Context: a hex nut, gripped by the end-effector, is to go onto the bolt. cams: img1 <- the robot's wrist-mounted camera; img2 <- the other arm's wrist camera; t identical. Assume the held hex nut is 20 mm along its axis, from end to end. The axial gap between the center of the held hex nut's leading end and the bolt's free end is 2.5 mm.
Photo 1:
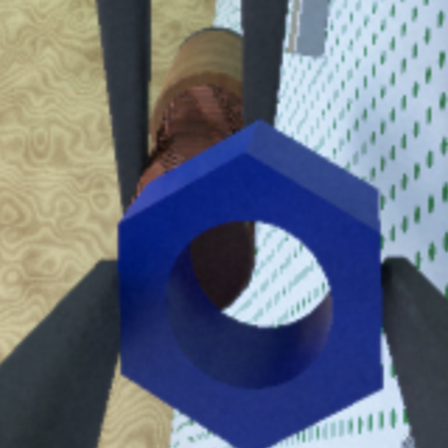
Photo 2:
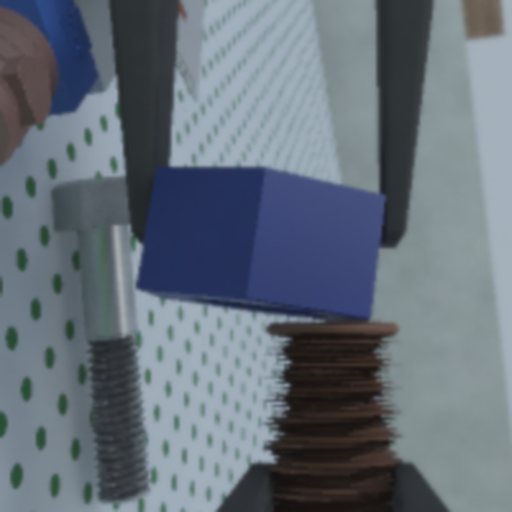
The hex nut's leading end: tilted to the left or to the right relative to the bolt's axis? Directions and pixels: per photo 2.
left
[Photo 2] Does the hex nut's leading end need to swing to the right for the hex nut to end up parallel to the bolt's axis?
yes
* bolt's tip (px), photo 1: [186, 254]
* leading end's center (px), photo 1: [262, 252]
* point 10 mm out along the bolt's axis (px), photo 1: [182, 277]
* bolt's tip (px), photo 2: [332, 323]
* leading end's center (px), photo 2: [258, 308]
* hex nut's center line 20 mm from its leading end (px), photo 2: [274, 195]
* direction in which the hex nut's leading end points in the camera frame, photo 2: [-0.12, 0.96, -0.25]
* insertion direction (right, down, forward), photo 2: [0.00, 0.97, -0.25]
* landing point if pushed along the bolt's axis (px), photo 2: [257, 323]
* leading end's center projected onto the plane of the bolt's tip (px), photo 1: [262, 247]
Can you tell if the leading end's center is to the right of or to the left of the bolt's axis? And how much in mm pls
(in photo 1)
right, 12.7 mm
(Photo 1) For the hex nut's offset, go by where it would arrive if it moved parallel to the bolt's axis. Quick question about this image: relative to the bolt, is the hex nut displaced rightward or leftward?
It's displaced rightward.
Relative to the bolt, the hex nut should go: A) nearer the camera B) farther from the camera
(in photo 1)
B
